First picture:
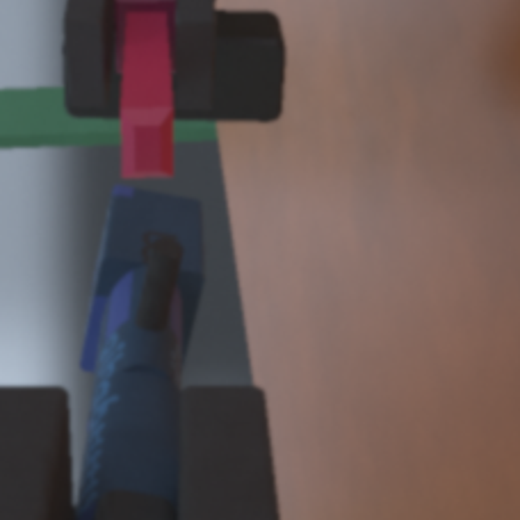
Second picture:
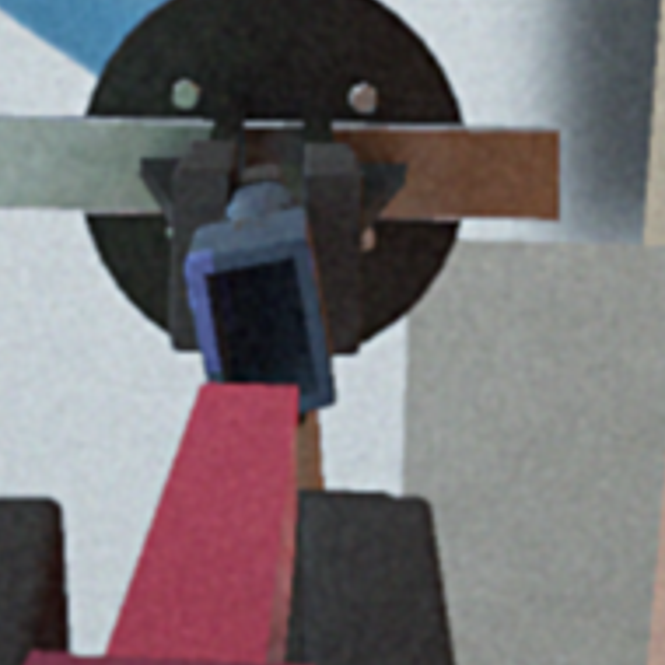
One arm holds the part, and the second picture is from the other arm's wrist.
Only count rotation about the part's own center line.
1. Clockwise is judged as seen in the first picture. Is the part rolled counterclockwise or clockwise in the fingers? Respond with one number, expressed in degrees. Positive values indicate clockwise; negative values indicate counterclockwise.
12
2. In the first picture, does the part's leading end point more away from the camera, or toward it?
away
